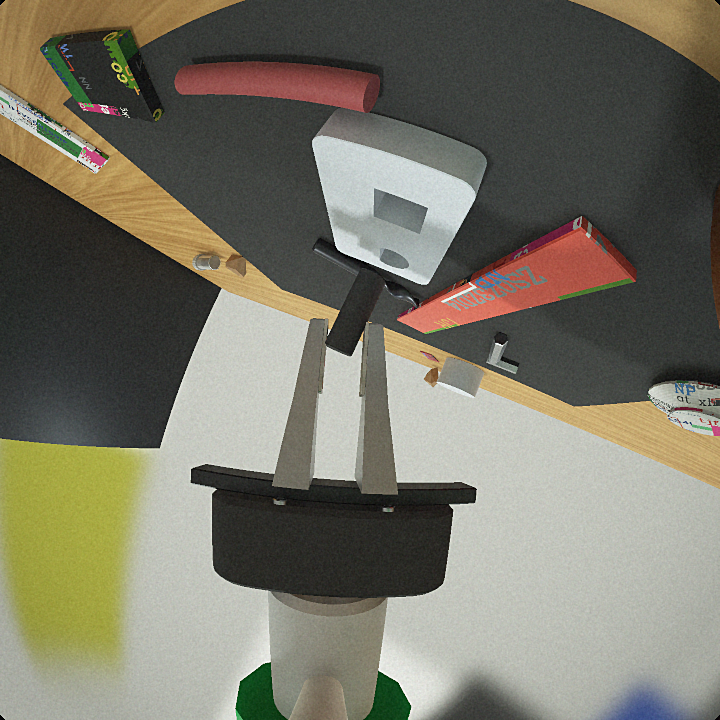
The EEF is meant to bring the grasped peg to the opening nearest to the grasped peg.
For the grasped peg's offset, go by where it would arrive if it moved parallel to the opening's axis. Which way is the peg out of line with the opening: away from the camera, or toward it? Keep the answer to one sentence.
It is out of line toward the camera.
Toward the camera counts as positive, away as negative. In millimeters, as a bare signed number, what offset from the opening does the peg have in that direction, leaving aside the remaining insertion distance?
1.6
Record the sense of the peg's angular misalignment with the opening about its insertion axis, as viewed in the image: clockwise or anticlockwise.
clockwise
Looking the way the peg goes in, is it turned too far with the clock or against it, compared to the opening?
With it
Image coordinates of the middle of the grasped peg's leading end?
[369, 276]
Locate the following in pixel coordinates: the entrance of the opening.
[390, 258]
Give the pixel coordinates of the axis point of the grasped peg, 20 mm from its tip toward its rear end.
[347, 322]
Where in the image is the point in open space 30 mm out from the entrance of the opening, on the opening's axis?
[360, 326]
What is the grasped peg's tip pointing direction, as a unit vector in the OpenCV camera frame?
[0.42, -0.91, 0.07]
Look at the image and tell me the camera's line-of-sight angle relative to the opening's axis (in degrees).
66.9
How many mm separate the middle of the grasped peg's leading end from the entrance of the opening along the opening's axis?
10.9 mm
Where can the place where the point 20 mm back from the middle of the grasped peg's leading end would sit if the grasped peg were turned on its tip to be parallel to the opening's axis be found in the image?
[348, 322]
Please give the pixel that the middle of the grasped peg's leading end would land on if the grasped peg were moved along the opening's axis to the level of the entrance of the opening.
[380, 252]
